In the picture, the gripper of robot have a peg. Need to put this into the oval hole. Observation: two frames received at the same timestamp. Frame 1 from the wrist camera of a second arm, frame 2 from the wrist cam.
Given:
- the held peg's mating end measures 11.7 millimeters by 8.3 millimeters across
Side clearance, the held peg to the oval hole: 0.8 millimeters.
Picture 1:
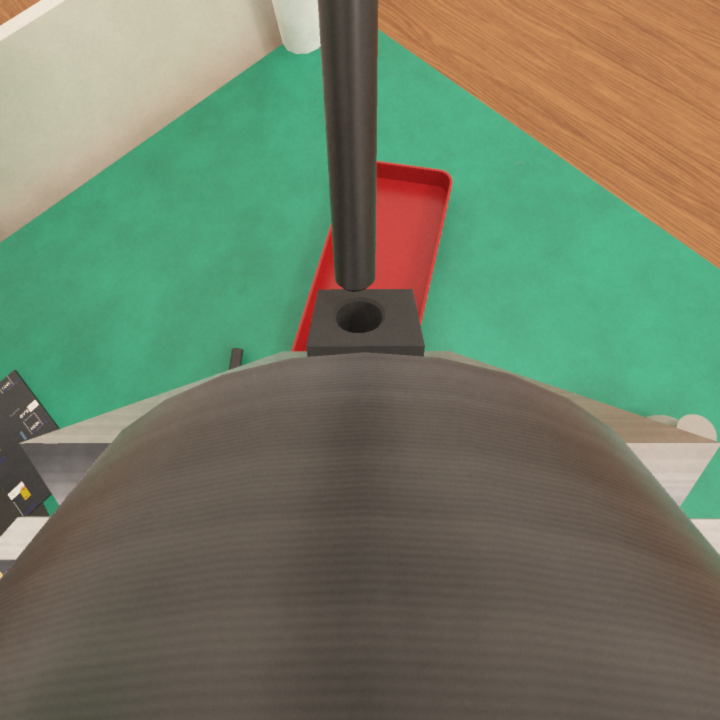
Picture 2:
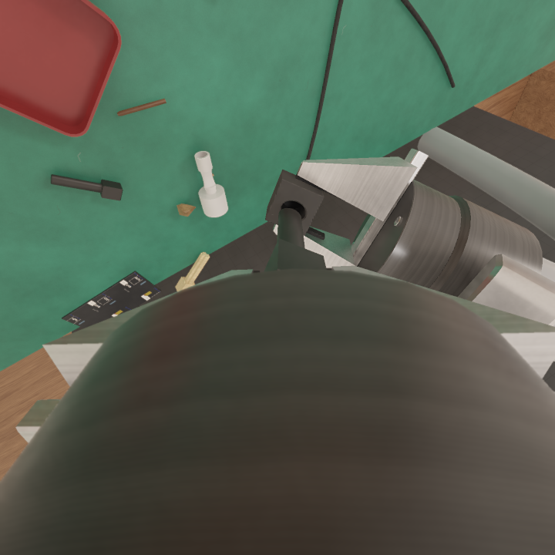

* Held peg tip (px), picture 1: [355, 280]
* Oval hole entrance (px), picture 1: [359, 313]
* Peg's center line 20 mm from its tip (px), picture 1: [352, 174]
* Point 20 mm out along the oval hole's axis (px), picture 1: [357, 219]
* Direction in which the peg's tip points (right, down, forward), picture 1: [0.02, 0.78, 0.62]
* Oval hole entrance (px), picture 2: [293, 211]
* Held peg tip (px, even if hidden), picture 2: [289, 216]
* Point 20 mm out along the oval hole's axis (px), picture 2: [294, 226]
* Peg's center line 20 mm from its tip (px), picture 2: [290, 232]
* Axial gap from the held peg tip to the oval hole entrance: 7 mm
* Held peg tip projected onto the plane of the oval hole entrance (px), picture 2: [289, 211]
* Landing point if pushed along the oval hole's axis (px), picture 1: [355, 309]
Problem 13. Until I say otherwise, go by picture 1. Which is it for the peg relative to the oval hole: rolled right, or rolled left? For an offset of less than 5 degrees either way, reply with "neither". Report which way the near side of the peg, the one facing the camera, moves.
neither
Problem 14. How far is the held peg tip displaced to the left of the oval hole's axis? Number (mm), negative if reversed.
+1
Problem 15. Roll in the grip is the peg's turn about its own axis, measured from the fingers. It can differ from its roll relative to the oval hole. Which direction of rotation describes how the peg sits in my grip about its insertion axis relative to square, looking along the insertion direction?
Clockwise
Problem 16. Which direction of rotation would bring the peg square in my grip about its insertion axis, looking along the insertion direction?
Counterclockwise
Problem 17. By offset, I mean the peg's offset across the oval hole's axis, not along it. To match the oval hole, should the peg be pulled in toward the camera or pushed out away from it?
Pulled in
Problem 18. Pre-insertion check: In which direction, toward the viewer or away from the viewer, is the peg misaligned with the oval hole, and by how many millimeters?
Away from the viewer, 2 mm
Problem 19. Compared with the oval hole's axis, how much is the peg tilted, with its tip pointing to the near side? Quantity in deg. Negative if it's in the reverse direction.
0
